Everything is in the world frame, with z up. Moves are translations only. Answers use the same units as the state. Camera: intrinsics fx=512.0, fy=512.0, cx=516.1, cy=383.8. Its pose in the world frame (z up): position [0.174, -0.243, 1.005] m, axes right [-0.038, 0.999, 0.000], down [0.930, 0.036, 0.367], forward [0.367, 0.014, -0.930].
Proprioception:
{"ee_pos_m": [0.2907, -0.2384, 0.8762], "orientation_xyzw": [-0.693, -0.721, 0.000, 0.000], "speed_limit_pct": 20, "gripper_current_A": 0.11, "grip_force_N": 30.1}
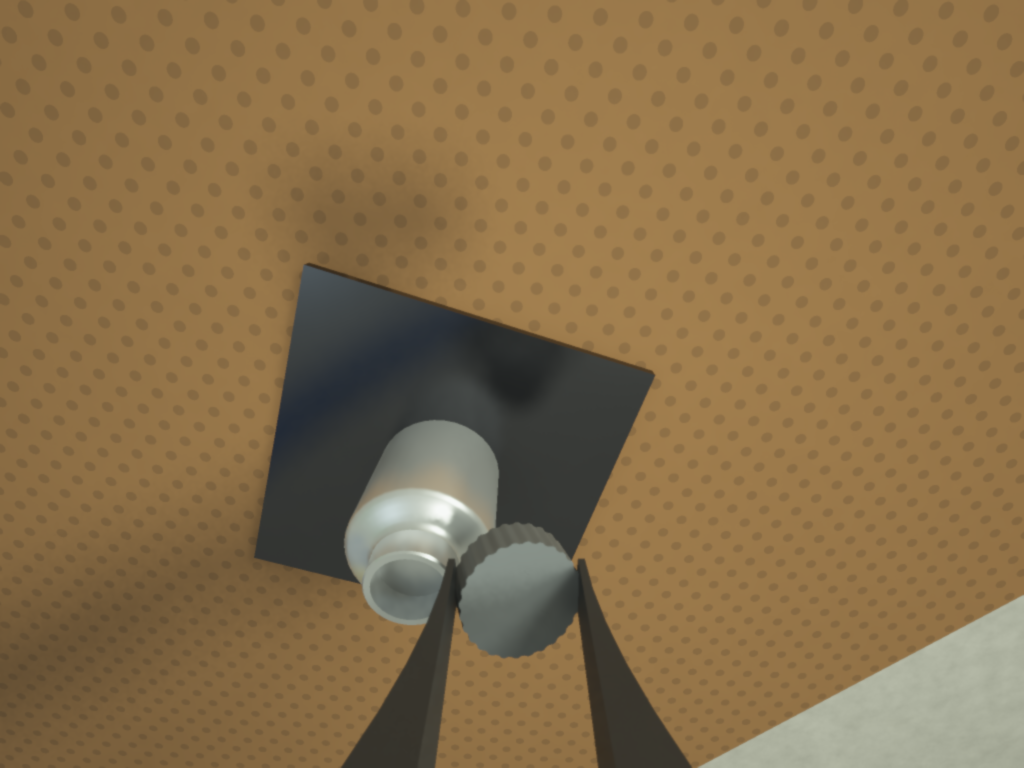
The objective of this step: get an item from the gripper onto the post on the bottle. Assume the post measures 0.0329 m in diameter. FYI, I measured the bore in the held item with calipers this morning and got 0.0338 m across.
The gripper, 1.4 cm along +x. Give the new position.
[0.3047, -0.2384, 0.8762]

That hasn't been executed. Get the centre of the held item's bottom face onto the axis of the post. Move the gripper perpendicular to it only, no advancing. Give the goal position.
[0.3042, -0.2737, 0.8762]

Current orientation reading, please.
[-0.693, -0.721, 0.000, 0.000]
